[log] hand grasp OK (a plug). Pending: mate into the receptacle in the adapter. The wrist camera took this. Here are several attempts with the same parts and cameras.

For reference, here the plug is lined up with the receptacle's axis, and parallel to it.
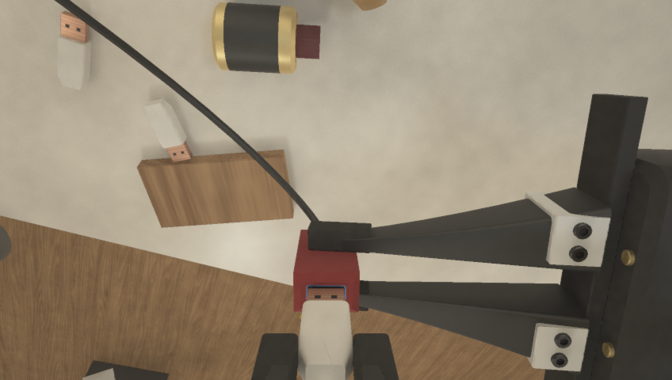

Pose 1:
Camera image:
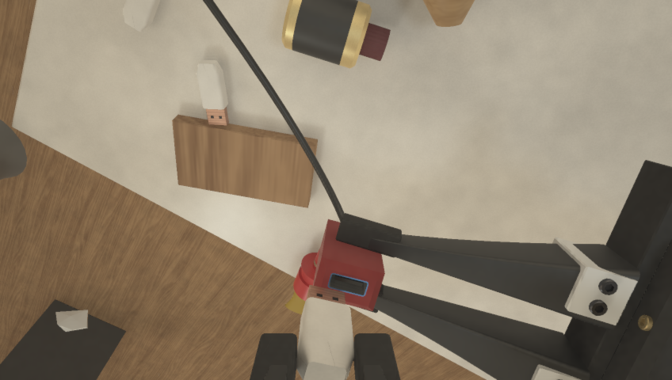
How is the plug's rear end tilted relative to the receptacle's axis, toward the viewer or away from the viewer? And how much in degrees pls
0°

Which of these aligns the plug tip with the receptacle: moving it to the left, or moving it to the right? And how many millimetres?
right, 7.3 mm

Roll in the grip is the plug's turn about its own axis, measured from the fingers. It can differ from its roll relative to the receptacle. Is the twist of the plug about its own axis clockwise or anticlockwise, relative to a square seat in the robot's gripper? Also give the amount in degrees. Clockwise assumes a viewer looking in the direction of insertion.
clockwise, 14°

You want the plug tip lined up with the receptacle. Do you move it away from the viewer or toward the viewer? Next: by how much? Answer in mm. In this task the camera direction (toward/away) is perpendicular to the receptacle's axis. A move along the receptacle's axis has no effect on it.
toward, 2.2 mm

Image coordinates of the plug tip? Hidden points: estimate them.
[325, 294]

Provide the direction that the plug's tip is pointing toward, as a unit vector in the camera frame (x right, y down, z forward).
[-0.02, -0.26, 0.96]

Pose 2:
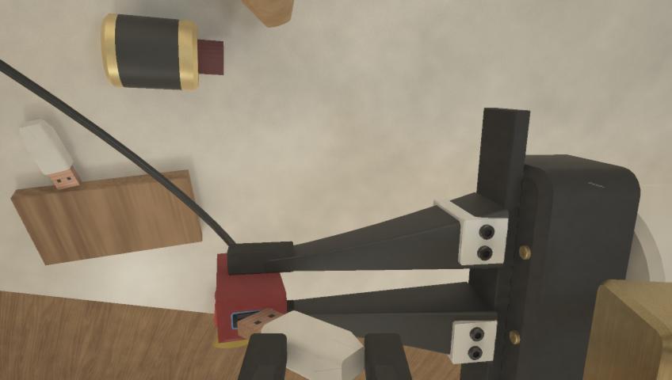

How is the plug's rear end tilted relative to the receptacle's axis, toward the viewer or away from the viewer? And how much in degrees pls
toward, 2°

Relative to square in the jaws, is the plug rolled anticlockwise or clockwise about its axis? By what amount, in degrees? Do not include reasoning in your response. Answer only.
anticlockwise, 4°

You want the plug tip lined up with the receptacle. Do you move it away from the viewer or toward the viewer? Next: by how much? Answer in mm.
away, 1.8 mm

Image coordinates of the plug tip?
[253, 320]

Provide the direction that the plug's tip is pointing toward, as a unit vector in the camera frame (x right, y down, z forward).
[-0.76, -0.08, 0.65]

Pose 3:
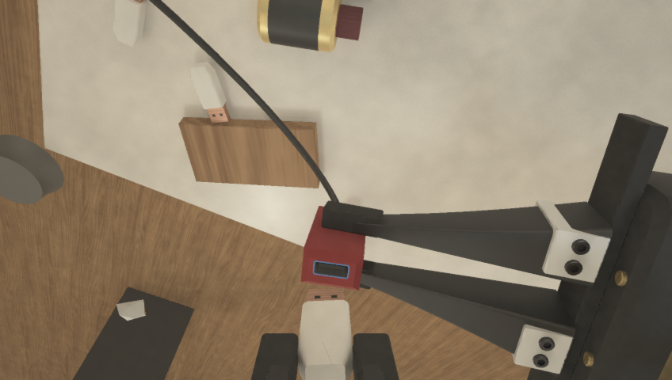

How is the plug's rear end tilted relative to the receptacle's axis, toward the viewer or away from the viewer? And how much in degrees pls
toward, 6°

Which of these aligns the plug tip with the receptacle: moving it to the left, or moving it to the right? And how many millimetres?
left, 0.1 mm

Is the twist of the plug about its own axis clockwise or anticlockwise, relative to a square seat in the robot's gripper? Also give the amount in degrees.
anticlockwise, 3°

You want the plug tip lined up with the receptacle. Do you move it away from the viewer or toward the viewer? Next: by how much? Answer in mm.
0.0 mm

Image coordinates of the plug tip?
[326, 294]

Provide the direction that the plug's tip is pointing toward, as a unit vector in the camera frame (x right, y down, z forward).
[-0.02, -0.26, 0.96]
